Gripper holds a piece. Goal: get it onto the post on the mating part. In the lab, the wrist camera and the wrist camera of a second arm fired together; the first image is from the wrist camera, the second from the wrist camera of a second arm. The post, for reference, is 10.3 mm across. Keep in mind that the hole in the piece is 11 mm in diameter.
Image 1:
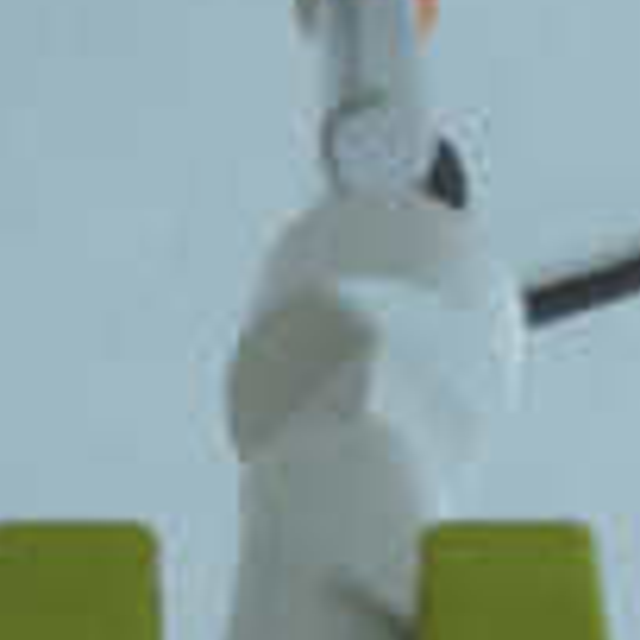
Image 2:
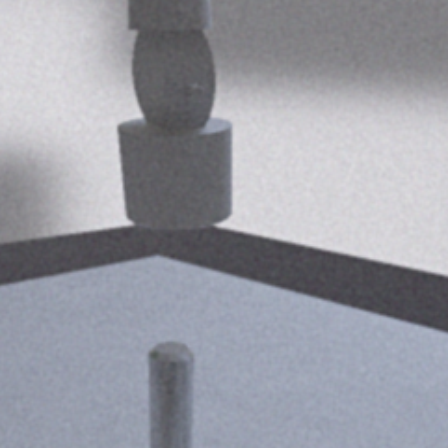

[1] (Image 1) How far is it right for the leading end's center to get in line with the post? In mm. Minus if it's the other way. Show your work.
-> Leading end at (388, 313), post at (377, 150)
Gap along the axis ≈ 28.2 mm
Pushed straight on, it lands at (377, 168)
Its miss has a component of 1.7 px left
Scale that way ≈ 11.39 px/mm
Offset = 1.7 / 11.39 = 0.1 mm
Final answer: 0.1
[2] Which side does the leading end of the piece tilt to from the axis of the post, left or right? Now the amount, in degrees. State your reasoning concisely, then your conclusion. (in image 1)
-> Leading end at (388, 313)
30 mm back along its center line: (347, 509)
If it were straight, that would be at (402, 512)
The difference has a component of 54.9 px left
At about 14.62 px/mm, that's 54.9 / 14.62 = 3.8 mm
Its rear end leans asin(3.8 / 30) = 7° that way, so its leading end points right
Final answer: right, 7°
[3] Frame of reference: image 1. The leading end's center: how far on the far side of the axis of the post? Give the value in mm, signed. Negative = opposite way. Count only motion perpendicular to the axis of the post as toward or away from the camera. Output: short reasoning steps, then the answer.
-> Image 1: leading end at (388, 313), post at (377, 150)
Image 2: leading end at (179, 213), post at (171, 347)
Let g be the gap along the axis, d the offset away from image 1's camera, and s the offset to the right in image 1
s ≈ -0.1 mm
In image 1 it looks 12.7 mm out along the axis: 0.39 g + 0.92 d = 12.7
In image 2 it looks 26.2 mm out along the axis: 0.94 g - 0.13 d + 0.32 s = 26.2
Solving: g = 28.2 mm, d = 1.9 mm
Final answer: 1.9
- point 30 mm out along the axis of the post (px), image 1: (389, 303)
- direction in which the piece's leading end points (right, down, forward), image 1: [0.13, -0.46, 0.88]
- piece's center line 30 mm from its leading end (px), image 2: (170, 31)
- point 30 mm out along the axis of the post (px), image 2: (171, 203)
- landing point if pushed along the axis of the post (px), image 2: (178, 349)
